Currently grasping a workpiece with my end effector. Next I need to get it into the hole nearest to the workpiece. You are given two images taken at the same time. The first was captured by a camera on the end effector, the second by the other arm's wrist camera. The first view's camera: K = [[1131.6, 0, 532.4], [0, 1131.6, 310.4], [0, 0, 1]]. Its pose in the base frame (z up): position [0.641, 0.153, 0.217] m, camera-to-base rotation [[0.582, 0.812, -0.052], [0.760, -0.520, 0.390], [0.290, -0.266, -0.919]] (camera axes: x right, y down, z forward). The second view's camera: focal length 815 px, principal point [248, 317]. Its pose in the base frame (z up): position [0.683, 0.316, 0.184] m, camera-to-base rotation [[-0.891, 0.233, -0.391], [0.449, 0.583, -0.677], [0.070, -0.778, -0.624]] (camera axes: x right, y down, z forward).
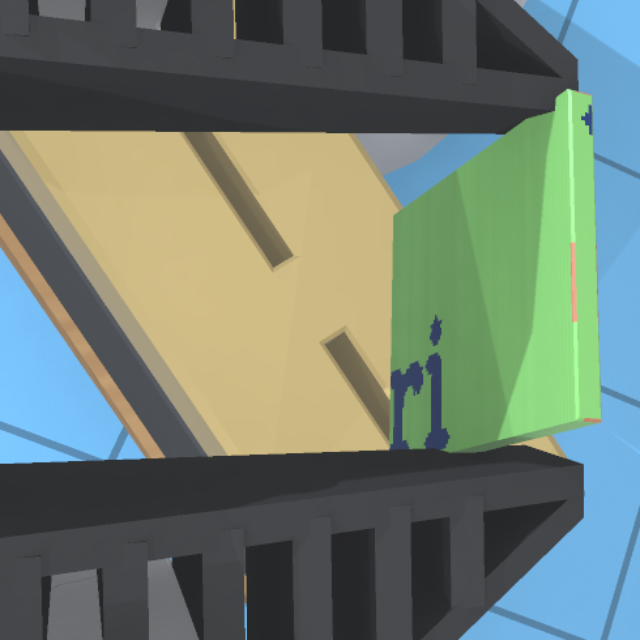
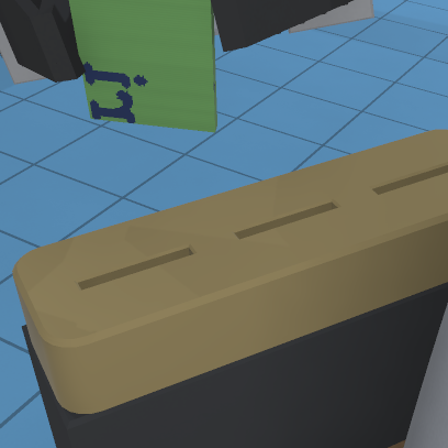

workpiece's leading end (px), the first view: [400, 339]
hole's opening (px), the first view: [393, 424]
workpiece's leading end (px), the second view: [153, 122]
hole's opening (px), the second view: [136, 266]
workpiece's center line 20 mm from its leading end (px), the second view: [143, 26]
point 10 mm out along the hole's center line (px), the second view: [130, 226]
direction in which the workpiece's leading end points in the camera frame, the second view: [0.00, 0.62, 0.78]
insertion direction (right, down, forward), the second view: [0.03, 0.75, 0.66]
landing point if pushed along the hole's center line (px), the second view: [168, 249]
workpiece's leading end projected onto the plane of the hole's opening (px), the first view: [339, 377]

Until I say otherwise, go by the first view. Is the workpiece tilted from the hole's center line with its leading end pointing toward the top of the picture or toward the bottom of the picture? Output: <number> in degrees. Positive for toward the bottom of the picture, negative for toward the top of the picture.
3

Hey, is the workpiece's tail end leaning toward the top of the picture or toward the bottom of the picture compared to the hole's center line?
up

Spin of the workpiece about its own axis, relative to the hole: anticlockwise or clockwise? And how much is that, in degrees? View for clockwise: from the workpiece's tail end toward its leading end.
clockwise, 36°

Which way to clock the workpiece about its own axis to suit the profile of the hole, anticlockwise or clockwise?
anticlockwise

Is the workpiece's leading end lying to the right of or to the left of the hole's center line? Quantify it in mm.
left, 7 mm

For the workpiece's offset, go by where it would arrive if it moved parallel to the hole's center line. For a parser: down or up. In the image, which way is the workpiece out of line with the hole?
up

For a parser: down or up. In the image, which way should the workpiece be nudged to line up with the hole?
down

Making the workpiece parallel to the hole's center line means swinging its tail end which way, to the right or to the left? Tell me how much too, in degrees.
left, 9°

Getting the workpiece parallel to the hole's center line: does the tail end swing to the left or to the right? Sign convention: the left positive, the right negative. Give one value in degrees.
9

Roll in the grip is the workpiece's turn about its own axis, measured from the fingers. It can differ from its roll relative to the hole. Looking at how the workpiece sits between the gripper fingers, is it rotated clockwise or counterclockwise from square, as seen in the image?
Clockwise

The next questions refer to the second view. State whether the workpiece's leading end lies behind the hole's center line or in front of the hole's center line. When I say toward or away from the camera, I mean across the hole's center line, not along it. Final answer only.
behind

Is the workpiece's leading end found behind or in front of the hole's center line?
behind
